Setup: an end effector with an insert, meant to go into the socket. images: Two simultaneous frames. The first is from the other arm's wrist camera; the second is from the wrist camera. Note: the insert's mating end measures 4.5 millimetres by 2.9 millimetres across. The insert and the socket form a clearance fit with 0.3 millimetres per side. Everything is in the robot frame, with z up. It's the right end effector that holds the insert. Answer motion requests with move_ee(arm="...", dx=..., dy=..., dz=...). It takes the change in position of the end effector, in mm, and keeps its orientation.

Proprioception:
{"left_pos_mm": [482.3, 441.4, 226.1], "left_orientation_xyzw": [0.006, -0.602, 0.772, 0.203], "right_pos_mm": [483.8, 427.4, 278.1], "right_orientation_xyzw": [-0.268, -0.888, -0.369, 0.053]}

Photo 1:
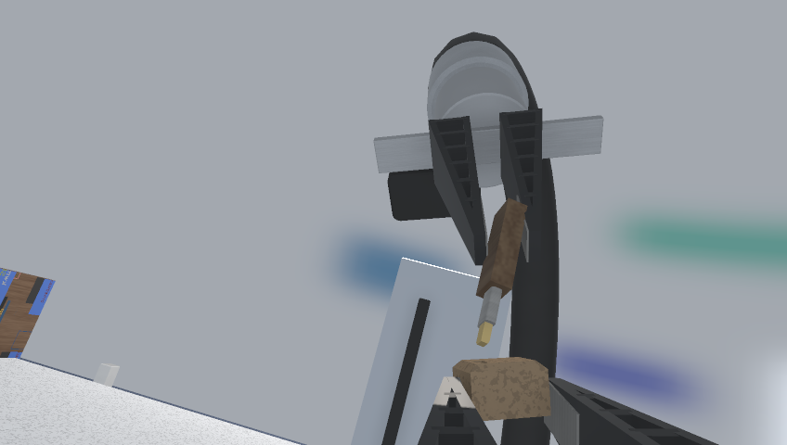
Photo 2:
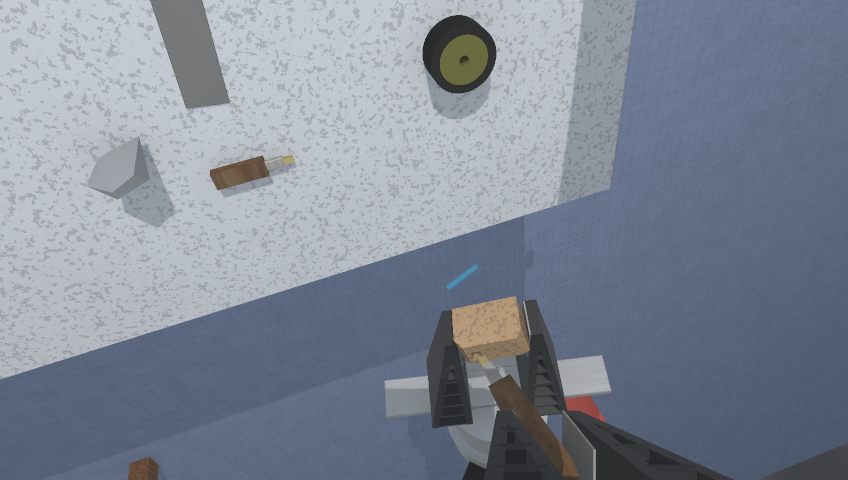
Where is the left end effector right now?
[482.3, 441.4, 226.1]
